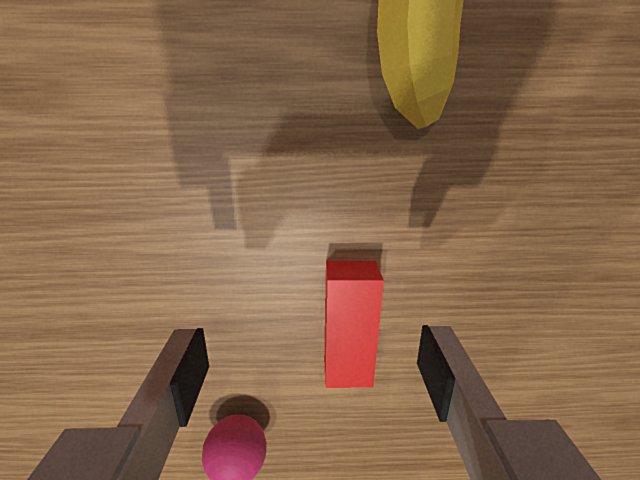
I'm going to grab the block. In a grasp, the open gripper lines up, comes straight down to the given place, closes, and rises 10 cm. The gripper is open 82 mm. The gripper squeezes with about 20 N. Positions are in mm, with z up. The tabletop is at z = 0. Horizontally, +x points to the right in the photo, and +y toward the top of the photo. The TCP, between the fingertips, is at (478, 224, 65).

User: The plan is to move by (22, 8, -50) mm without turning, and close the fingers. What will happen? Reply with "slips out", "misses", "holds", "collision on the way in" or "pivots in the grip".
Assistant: holds
